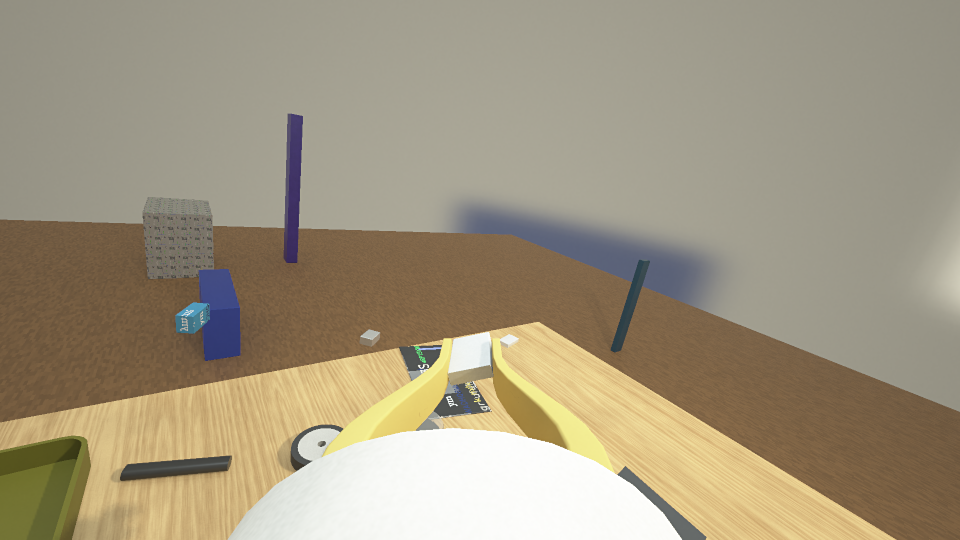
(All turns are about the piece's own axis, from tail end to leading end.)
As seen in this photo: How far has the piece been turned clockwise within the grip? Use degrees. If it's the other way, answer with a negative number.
-13
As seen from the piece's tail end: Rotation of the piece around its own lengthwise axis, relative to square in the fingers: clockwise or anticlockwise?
anticlockwise
